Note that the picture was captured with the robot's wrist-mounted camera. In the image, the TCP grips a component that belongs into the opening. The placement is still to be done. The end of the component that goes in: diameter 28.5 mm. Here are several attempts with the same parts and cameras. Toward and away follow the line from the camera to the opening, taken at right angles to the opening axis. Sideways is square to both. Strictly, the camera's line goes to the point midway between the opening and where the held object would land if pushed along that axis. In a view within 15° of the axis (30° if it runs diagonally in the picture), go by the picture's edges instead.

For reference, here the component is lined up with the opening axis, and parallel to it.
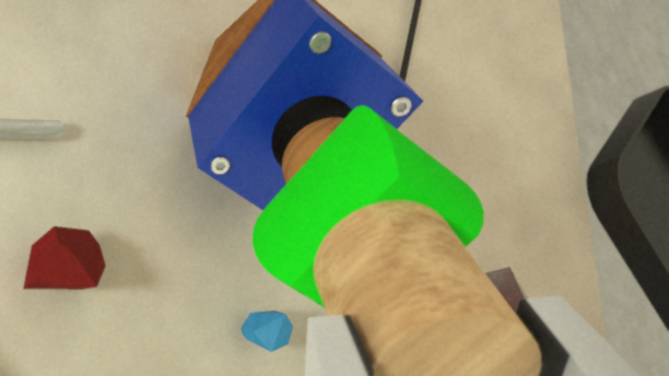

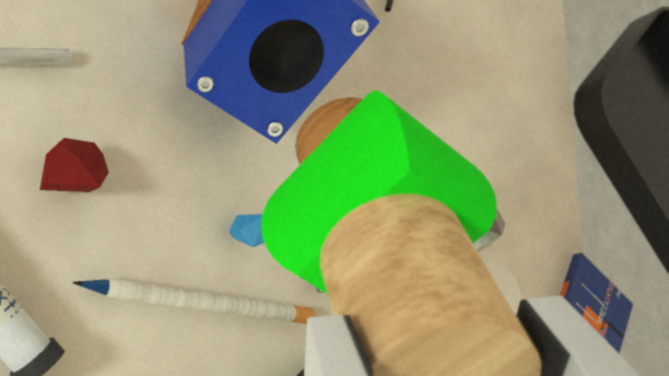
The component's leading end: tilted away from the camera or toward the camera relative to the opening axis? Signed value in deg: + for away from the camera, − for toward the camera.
0

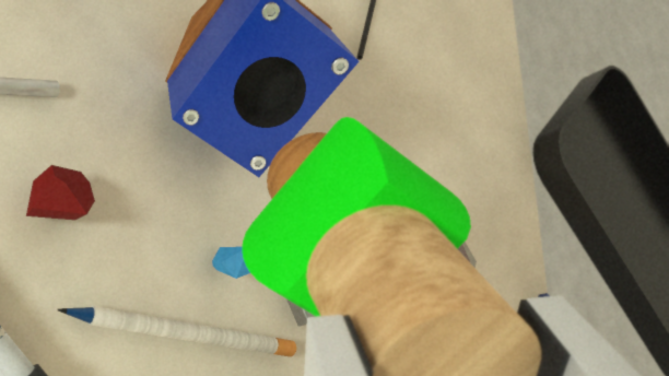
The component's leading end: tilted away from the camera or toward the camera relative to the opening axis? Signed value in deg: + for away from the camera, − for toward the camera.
1
